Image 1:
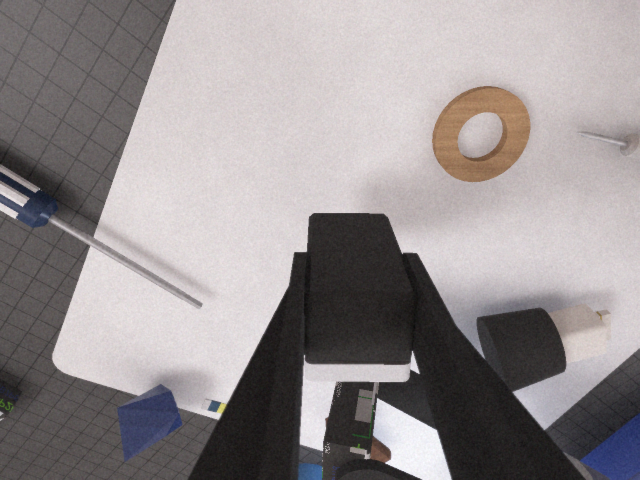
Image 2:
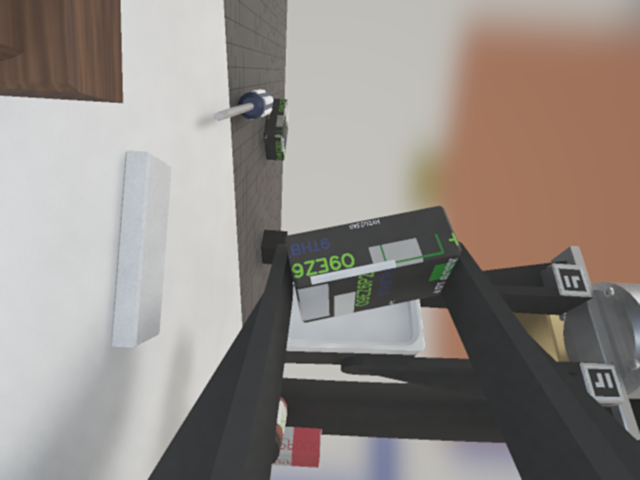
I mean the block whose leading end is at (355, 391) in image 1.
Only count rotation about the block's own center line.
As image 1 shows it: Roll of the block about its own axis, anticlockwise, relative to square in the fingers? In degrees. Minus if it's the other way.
-12
